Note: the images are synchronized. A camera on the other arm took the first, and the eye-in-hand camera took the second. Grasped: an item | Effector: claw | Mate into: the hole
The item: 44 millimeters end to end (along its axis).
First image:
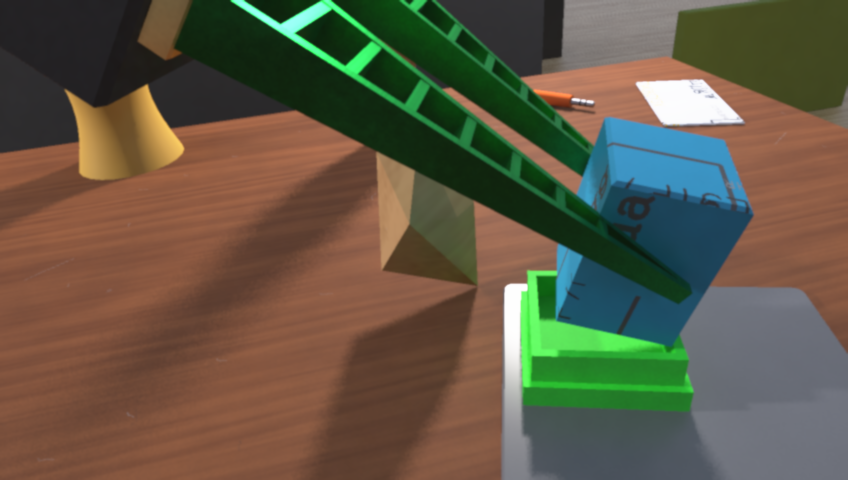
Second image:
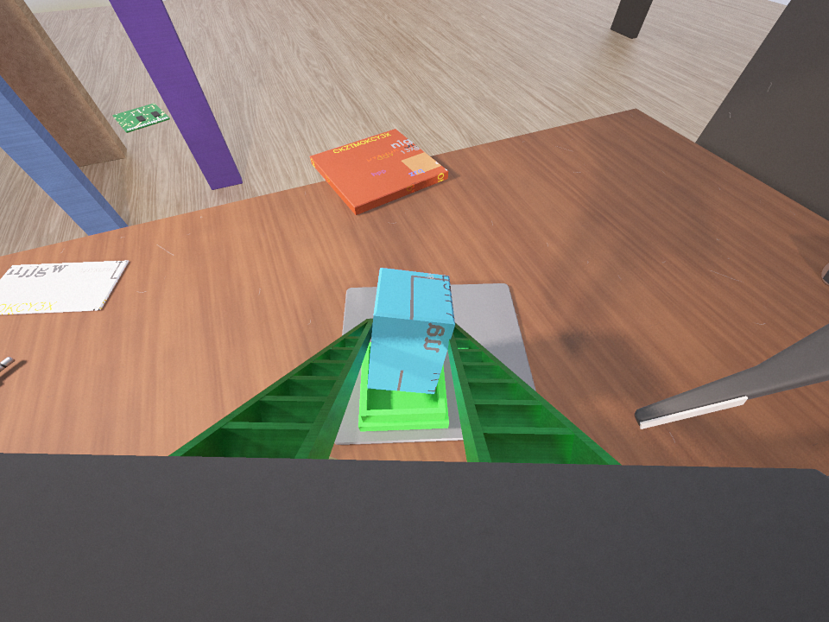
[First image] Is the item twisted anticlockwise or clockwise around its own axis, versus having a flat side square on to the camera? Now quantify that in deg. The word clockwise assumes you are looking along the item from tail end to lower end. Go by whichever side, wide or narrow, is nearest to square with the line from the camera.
anticlockwise, 19.5 degrees
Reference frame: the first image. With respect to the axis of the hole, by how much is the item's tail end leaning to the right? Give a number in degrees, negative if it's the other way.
13.6
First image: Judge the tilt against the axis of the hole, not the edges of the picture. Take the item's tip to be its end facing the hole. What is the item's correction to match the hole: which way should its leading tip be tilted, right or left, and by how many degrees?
Right, 13.6 degrees
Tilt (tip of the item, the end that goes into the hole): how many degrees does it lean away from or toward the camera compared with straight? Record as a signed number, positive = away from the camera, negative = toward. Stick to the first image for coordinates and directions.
6.0°
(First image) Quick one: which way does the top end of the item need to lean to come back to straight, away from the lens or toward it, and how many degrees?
Away from the lens, 6.0°
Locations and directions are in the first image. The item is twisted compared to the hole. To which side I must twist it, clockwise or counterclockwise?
Counterclockwise
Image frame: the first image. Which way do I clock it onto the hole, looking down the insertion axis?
Counterclockwise
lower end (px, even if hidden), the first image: (609, 295)
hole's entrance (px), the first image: (599, 310)
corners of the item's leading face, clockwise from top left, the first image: (559, 252), (653, 272), (665, 345), (558, 321)
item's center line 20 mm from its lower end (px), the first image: (635, 240)
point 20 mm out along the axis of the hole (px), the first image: (605, 249)
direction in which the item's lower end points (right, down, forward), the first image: [-0.12, 0.75, 0.65]
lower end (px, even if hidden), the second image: (401, 366)
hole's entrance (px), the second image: (402, 375)
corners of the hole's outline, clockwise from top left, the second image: (369, 346), (434, 344), (439, 407), (366, 410)
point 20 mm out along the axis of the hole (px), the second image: (401, 354)
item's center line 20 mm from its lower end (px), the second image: (407, 336)
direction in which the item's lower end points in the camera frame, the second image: [-0.14, 0.74, 0.66]
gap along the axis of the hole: 5.0 mm
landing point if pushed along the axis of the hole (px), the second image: (402, 370)
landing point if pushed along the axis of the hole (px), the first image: (607, 310)
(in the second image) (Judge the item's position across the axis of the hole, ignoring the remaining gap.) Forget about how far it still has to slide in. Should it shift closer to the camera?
Yes
